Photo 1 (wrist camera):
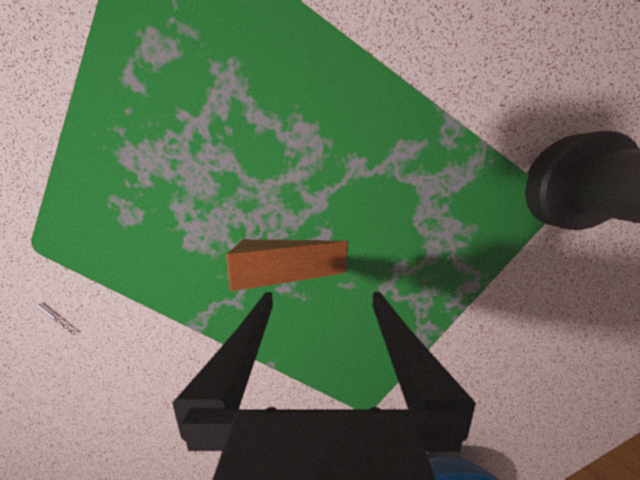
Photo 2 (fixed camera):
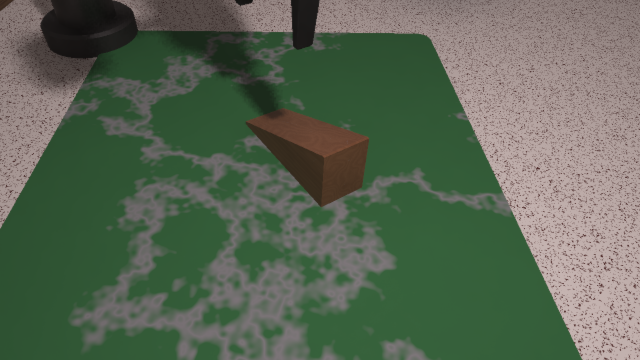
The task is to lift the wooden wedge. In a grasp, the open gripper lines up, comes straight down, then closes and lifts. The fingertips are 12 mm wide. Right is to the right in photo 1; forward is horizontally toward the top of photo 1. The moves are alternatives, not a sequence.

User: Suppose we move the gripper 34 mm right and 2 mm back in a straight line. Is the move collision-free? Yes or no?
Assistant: Yes

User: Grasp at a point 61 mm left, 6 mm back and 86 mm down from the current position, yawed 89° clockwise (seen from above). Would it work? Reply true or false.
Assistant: true

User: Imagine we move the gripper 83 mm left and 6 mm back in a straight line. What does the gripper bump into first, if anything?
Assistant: Nothing

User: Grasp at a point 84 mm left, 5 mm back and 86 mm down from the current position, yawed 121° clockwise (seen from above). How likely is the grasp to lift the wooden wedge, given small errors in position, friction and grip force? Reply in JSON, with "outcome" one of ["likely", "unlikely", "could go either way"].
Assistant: {"outcome": "unlikely"}

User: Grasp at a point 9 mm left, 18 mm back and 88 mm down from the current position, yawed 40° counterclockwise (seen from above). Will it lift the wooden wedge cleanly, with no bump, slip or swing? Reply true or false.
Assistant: false

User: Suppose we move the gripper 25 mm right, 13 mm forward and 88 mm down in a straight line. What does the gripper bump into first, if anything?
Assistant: The wooden wedge

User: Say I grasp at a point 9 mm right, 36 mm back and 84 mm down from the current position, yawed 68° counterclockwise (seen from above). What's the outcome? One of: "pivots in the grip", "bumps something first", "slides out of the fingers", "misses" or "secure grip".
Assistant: misses

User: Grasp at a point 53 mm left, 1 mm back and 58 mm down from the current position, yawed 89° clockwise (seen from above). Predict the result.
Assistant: The fingers miss it, and close on air.

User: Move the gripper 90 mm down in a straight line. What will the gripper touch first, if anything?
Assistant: The wooden wedge

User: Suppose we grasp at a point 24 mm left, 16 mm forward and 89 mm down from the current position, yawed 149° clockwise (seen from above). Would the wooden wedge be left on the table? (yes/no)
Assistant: yes

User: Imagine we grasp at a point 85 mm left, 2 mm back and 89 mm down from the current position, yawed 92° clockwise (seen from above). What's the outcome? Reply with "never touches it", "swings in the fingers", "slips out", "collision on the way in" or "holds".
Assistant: holds

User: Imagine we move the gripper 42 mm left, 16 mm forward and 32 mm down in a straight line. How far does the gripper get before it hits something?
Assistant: All the way

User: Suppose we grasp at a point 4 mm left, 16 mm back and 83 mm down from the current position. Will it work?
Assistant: No

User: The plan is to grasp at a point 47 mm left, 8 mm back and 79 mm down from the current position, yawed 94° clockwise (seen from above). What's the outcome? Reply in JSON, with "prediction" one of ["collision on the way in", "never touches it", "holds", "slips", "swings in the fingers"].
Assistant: {"prediction": "holds"}
